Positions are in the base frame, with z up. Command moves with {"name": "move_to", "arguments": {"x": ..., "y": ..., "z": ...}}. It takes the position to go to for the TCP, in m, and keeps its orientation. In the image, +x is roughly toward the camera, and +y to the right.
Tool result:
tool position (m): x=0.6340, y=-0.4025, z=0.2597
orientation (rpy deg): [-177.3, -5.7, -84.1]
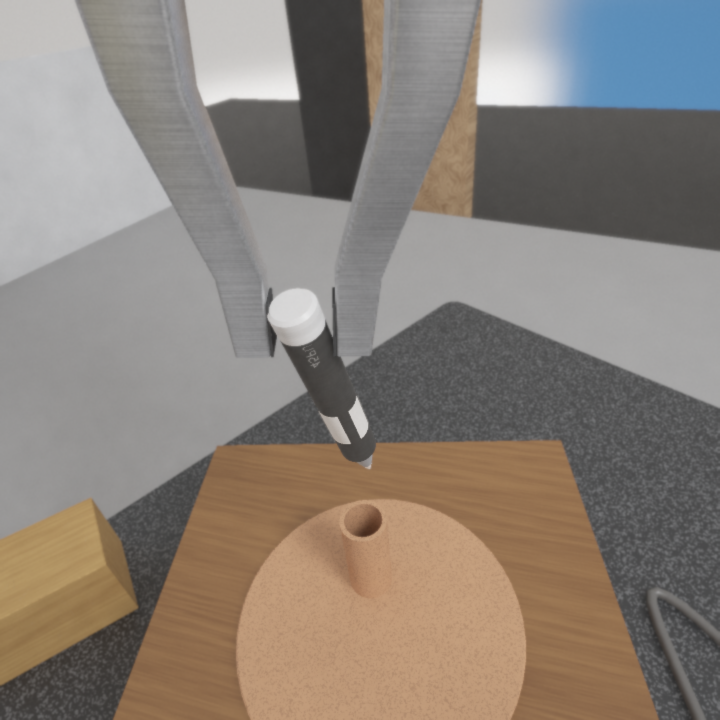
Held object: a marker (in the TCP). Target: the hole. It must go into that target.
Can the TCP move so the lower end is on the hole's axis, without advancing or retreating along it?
{"name": "move_to", "arguments": {"x": 0.6336, "y": -0.4076, "z": 0.2597}}
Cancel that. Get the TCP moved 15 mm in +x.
{"name": "move_to", "arguments": {"x": 0.6490, "y": -0.4025, "z": 0.2597}}
